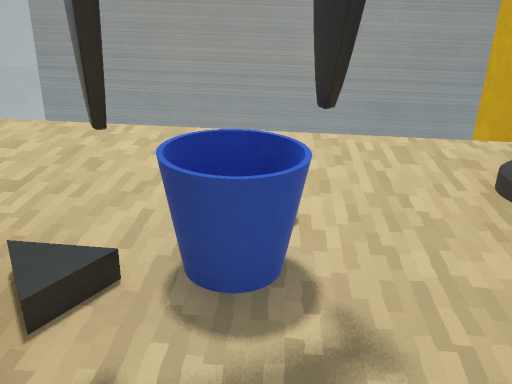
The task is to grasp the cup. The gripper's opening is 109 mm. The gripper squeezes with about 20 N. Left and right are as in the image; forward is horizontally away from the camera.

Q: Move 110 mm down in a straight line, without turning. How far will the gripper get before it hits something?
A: About 37 mm
